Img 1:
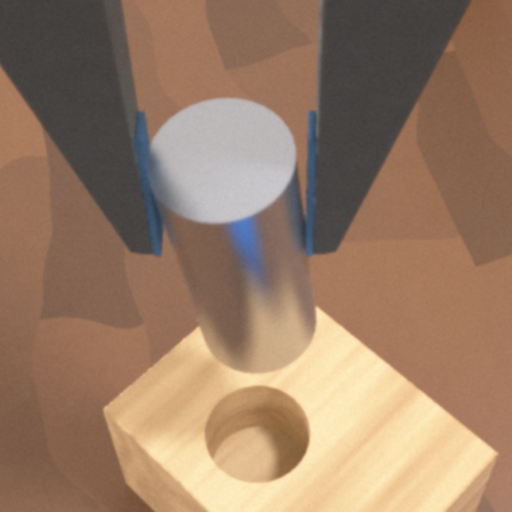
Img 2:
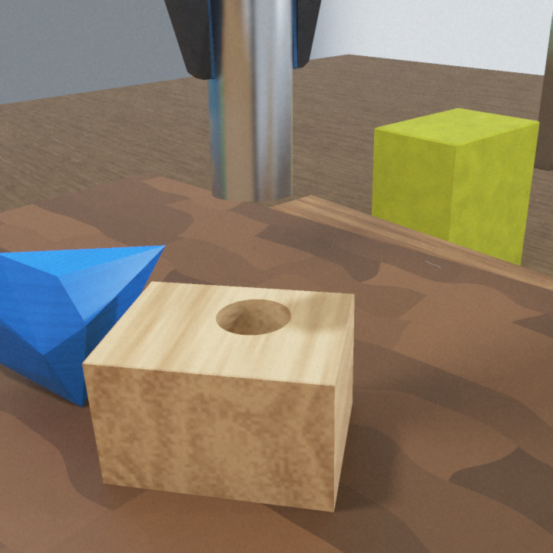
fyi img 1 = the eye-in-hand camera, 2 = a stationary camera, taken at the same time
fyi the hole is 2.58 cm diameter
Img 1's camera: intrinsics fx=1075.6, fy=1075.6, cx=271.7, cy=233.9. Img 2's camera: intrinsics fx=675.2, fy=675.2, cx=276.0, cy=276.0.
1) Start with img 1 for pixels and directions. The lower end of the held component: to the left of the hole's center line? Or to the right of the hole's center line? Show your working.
Tip at (258, 320), hole at (257, 433)
Gap along the axis ≈ 45.3 mm
Pushed straight in, it lands at (262, 413)
Its miss has a component of 6.1 px right
Scale that way ≈ 4.09 px/mm
Offset = 6.1 / 4.09 = 1.5 mm
Final answer: Right
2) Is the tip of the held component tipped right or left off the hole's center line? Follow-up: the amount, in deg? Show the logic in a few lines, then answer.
Tip at (258, 320)
50 mm back along its center line: (229, 193)
If it were straight, that would be at (252, 173)
The difference has a component of 24.7 px left
At about 5.8 px/mm, that's 24.7 / 5.8 = 4.3 mm
Its upper end leans asin(4.3 / 50) = 5° that way, so its tip points right
Final answer: Right, 5 degrees
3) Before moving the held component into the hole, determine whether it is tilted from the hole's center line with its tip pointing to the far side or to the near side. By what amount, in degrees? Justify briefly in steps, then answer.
If it were straight, the held component would be seen about 31° from end-on
It's seen about 26° from end-on
Its upper end leans 31 - 26 = 5° to the near side, so its tip points to the far side
Final answer: Far side, 5 degrees
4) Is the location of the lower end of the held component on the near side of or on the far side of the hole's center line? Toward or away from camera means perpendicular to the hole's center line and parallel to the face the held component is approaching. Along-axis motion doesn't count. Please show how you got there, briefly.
Img 1: tip at (258, 320), hole at (257, 433)
Img 2: tip at (252, 193), hole at (253, 316)
Let g be the gap along the axis, d the offset away from img 1's camera, and s the offset to the right in img 1
s ≈ 1.5 mm
In img 1 it looks 23.4 mm out along the axis: 0.42 g + 0.91 d - 0.01 s = 23.4
In img 2 it looks 37.5 mm out along the axis: 0.88 g - 0.4 d - 0.25 s = 37.5
Solving: g = 45.2 mm, d = 4.8 mm
Final answer: Far side
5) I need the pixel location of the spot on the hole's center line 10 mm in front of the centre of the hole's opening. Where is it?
(256, 415)
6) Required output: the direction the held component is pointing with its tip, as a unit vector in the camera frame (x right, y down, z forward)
[0.09, 0.50, 0.86]
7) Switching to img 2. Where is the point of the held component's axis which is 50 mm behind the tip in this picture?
(248, 17)
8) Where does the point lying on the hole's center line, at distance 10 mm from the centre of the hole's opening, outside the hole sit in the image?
(252, 289)
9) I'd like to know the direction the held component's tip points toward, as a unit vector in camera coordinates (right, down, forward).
[0.01, 0.95, 0.32]
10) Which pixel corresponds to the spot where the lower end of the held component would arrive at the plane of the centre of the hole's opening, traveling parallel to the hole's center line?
(258, 323)
